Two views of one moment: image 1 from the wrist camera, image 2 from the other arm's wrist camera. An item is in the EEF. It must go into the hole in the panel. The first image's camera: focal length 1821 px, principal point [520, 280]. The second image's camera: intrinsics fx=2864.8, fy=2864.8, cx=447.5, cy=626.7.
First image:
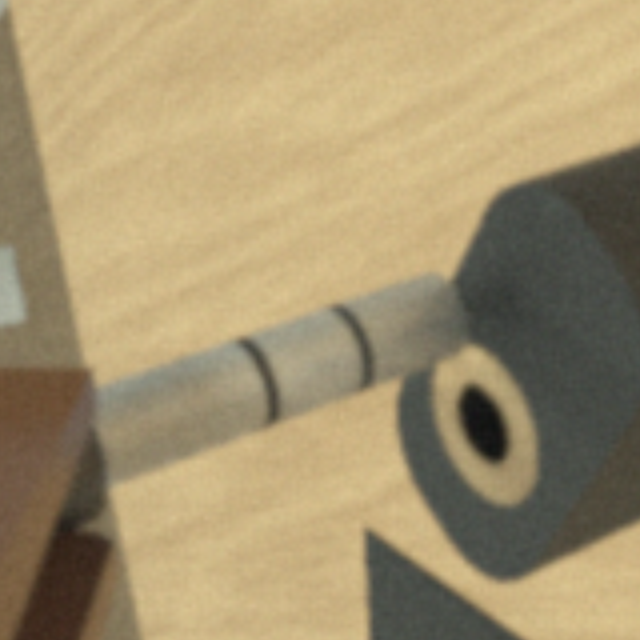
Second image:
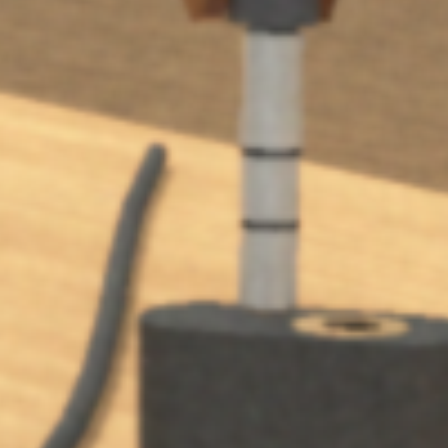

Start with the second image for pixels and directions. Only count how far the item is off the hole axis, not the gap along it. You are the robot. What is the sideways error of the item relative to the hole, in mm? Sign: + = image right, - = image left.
-8.9 mm

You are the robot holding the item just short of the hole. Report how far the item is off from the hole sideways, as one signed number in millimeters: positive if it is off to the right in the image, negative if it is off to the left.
-8.9 mm

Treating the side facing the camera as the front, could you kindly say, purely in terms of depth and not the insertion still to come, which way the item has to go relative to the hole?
Toward the back

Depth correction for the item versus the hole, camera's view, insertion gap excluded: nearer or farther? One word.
farther

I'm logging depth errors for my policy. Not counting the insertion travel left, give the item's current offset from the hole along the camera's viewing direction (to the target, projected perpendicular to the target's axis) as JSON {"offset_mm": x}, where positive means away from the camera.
{"offset_mm": -4.1}
